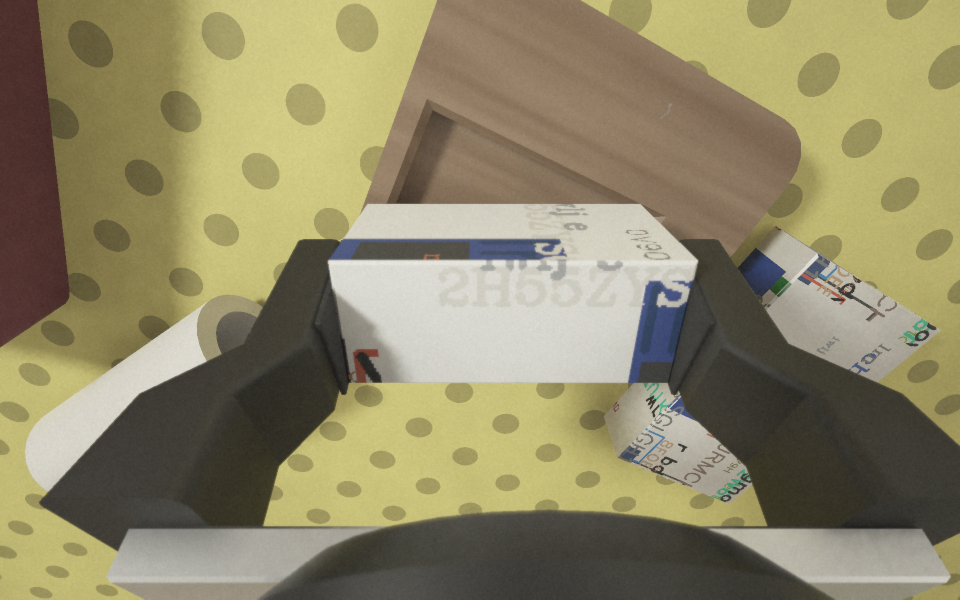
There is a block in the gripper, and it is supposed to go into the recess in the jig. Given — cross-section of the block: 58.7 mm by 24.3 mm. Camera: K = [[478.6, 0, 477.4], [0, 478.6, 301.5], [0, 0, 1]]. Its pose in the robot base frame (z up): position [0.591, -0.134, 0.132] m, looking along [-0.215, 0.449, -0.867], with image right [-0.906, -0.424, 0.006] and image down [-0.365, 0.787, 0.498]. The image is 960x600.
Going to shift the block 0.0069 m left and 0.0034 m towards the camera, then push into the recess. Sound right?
No. That move goes the wrong way. Turn the block 25° clockwise, as seen from its tail end. Move the block 0.0069 m right and 0.0034 m towards the camera. Then guide it straight in.

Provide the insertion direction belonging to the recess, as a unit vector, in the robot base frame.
[0.00, 0.00, -1.00]

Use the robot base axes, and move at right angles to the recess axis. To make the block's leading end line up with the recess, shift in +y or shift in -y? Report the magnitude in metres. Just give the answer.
-y, 0.0068 m
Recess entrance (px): [524, 215]
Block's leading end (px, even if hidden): [502, 255]
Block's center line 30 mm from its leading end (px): [510, 321]
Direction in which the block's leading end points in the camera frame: [0.00, -0.47, 0.88]

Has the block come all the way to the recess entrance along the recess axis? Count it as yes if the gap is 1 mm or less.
No
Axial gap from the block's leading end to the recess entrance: 0.0130 m
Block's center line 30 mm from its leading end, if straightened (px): [510, 326]
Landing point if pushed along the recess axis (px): [499, 233]
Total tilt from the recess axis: 2°
